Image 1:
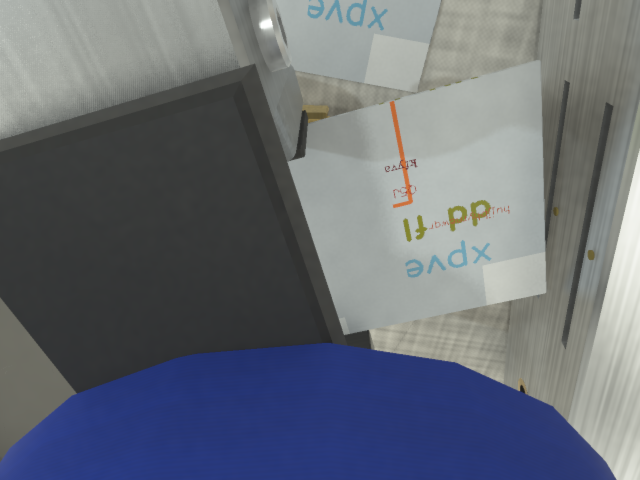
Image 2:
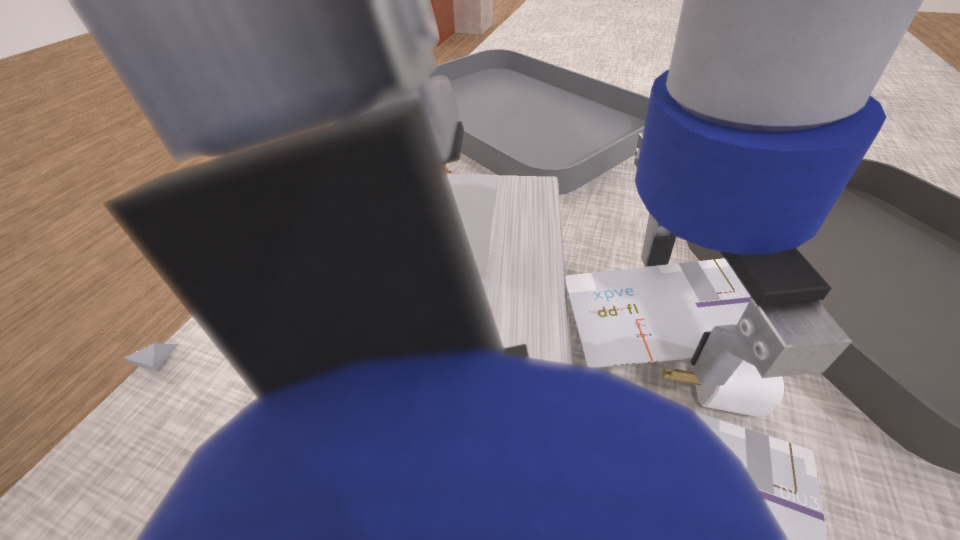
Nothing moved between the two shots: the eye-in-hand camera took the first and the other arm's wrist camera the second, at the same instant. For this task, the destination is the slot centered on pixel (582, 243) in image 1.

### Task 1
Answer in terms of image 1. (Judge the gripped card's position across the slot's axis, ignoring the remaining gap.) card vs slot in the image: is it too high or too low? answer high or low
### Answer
high

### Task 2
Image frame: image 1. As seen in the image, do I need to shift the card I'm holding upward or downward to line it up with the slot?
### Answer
downward

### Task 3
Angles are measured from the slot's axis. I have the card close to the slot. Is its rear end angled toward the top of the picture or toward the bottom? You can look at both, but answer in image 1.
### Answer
Bottom

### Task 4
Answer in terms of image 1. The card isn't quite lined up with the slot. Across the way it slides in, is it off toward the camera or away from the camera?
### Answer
away

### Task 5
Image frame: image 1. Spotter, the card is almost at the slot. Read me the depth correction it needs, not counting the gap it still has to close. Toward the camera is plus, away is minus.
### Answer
+3 mm

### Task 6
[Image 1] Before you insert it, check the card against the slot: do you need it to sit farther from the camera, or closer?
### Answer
Closer
